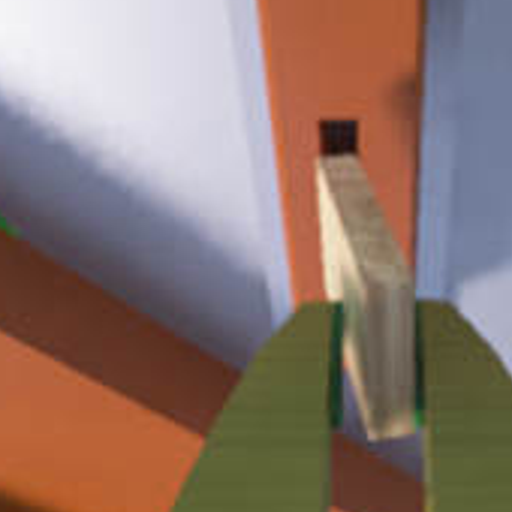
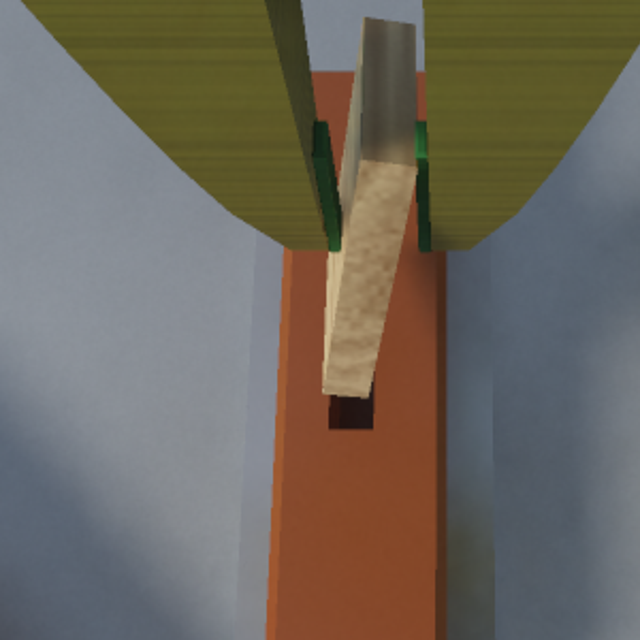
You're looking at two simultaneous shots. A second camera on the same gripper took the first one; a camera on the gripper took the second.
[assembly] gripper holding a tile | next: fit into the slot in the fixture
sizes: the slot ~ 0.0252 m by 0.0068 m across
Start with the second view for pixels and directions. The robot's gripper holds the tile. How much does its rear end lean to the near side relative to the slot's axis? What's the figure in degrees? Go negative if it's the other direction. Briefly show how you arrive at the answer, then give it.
Tip at [347, 328]
30 mm back along its center line: [374, 173]
If it were straight, that would be at [327, 217]
The difference has a component of 42.5 px to the far side
At about 7.13 px/mm, that's 42.5 / 7.13 = 6.0 mm
Its rear end leans asin(6.0 / 30) = 12° that way, so its tip points to the near side
So: -12
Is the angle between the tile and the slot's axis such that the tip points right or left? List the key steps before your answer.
Tip at [347, 328]
30 mm back along its center line: [374, 173]
If it were straight, that would be at [327, 217]
The difference has a component of 55.0 px right
At about 8.15 px/mm, that's 55.0 / 8.15 = 6.7 mm
Its rear end leans asin(6.7 / 30) = 13° that way, so its tip points left
So: Left
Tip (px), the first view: [340, 224]
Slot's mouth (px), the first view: [340, 180]
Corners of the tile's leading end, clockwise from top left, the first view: [316, 157], [354, 154], [361, 284], [326, 288]
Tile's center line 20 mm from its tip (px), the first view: [360, 280]
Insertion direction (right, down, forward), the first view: [-0.02, -0.75, 0.66]
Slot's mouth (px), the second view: [352, 354]
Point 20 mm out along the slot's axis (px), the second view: [341, 292]
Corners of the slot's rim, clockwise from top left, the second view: [333, 280], [376, 280], [373, 430], [328, 430]
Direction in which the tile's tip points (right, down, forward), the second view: [-0.18, 0.51, 0.84]
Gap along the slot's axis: 11.2 mm
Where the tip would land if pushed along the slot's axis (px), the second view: [352, 360]
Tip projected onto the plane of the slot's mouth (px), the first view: [341, 185]
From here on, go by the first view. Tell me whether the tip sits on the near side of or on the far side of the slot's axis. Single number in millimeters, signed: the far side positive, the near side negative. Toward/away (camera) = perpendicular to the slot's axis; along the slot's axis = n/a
+1.1
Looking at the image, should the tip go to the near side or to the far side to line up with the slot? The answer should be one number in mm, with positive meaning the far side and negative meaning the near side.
-1.1
